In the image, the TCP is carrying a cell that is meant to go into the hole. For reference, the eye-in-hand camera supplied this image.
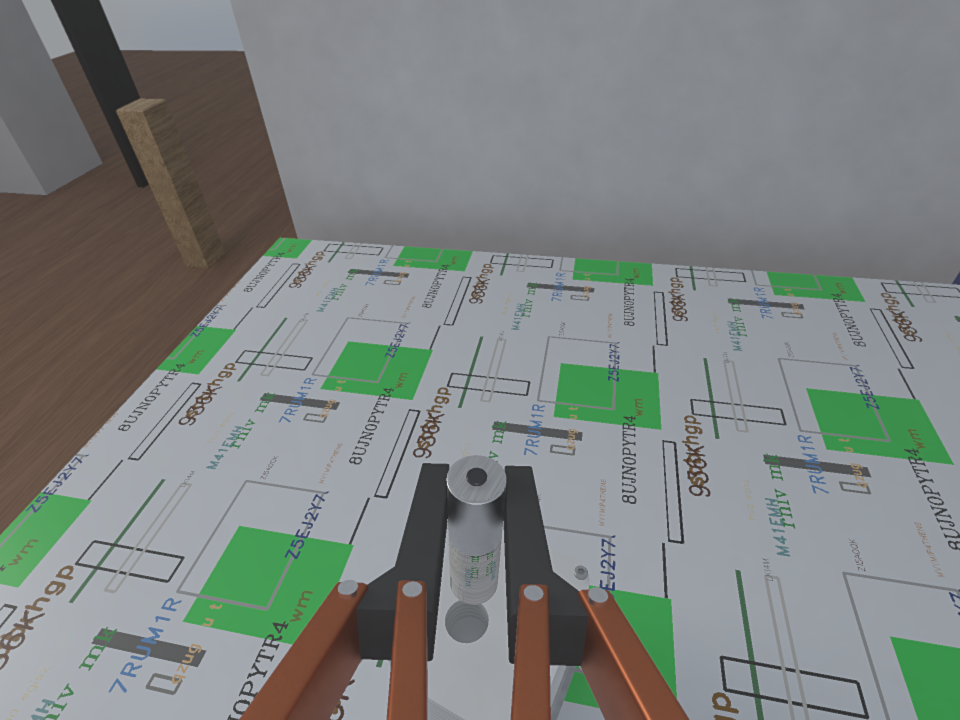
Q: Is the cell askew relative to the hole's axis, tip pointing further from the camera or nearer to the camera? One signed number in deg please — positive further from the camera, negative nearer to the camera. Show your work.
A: If it were straight, the cell would be seen about 27° from end-on
It's seen about 27° from end-on
Its top leans 27 - 27 = 0°
So: 0
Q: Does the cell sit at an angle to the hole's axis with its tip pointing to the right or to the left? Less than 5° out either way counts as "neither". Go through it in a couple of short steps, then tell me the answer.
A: Tip at [473, 581]
50 mm back along its center line: [475, 506]
If it were straight, that would be at [466, 506]
The difference has a component of 9.0 px to the right
At about 3.11 px/mm, that's 9.0 / 3.11 = 2.9 mm
Its top leans asin(2.9 / 50) = 3° that way, so its tip points to the left
So: neither
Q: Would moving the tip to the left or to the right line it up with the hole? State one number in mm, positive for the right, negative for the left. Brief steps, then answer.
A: Tip at [473, 581], hole at [466, 620]
Gap along the axis ≈ 37.6 mm
Pushed straight in, it lands at [477, 624]
Its miss has a component of 10.6 px to the right
Scale that way ≈ 2.34 px/mm
Offset = 10.6 / 2.34 = 4.5 mm
So: -4.5
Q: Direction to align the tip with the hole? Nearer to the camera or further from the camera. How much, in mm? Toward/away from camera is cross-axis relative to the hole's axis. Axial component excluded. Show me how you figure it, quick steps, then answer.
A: Tip at [473, 581], hole at [466, 620]
Gap along the axis ≈ 37.6 mm
Pushed straight in, it lands at [477, 624]
Its miss has a component of 5.5 px nearer to the camera
Scale that way ≈ 2.37 px/mm
Offset = 5.5 / 2.37 = 2.3 mm
So: Further, 2.3 mm
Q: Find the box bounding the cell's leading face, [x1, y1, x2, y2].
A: [450, 559, 497, 605]
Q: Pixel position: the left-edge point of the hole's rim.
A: [444, 623]
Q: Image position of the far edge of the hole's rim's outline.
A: [464, 598]
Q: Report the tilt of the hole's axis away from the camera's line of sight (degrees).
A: 24°
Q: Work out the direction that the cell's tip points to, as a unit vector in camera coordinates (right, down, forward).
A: [-0.02, 0.75, 0.66]
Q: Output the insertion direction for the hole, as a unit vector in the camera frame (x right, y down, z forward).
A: [0.04, 0.75, 0.66]
